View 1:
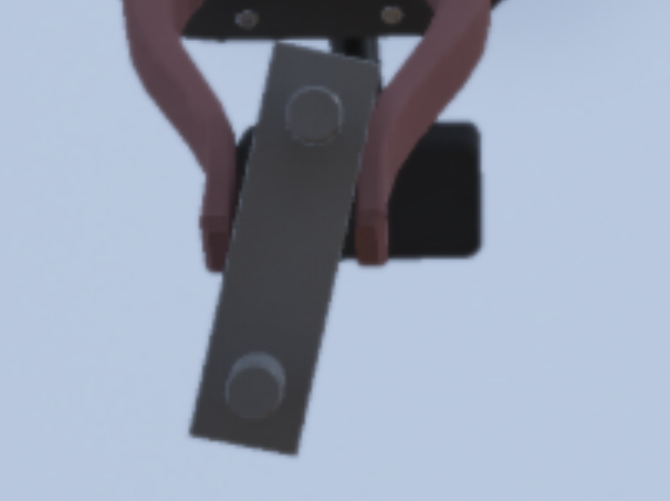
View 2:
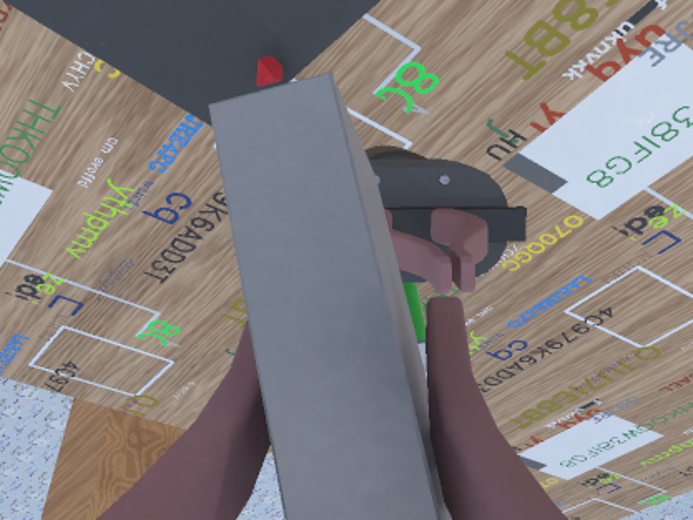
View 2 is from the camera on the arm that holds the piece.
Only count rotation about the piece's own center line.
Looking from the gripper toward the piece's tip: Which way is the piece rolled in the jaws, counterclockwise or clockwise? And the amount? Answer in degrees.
14.4 degrees counterclockwise

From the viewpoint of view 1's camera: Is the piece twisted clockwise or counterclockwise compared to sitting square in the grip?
Clockwise

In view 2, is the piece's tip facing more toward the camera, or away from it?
Away

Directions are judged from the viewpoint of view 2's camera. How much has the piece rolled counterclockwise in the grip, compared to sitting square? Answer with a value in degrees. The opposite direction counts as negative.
14.4
